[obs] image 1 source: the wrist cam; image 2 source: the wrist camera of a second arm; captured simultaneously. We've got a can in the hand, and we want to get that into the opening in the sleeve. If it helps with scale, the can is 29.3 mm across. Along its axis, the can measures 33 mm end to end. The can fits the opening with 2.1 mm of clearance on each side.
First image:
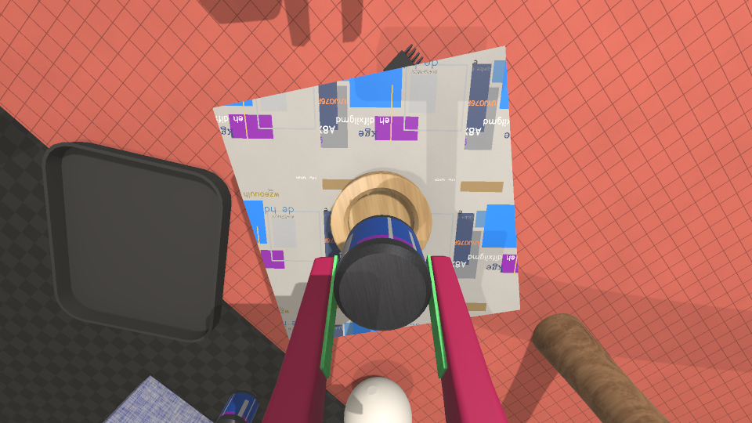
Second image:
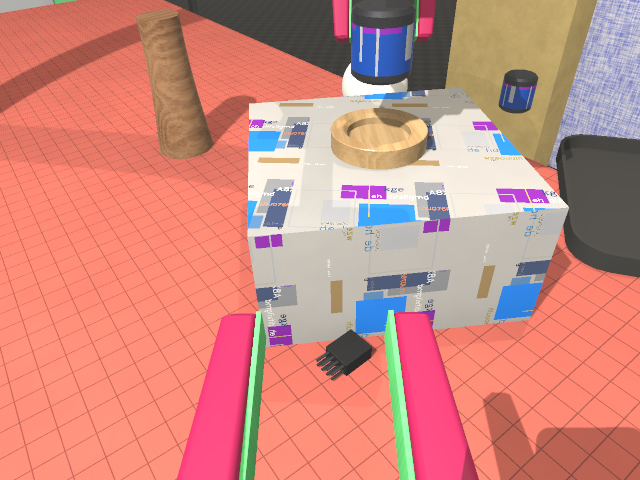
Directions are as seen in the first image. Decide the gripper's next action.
It's lined up and straight, so push it straight in.
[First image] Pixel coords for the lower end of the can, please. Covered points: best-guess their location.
(382, 248)
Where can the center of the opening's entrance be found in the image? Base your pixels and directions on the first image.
(381, 224)
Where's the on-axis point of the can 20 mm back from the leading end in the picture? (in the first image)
(382, 272)
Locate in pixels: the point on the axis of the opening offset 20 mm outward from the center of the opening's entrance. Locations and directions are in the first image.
(381, 239)
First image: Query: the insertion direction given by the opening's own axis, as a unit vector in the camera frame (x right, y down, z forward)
[0.02, -0.28, 0.96]
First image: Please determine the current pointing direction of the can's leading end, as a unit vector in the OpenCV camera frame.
[0.02, -0.28, 0.96]
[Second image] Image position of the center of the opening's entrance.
(378, 127)
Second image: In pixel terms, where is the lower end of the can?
(380, 75)
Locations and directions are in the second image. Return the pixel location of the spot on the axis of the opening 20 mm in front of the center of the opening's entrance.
(380, 90)
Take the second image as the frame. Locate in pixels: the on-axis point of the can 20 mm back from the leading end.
(382, 33)
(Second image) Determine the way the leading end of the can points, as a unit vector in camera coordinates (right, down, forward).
[0.04, 0.79, 0.62]
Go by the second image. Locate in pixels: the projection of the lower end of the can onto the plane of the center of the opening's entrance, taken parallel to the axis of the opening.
(378, 127)
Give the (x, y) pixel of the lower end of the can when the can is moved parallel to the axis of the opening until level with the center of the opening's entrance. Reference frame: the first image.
(381, 225)
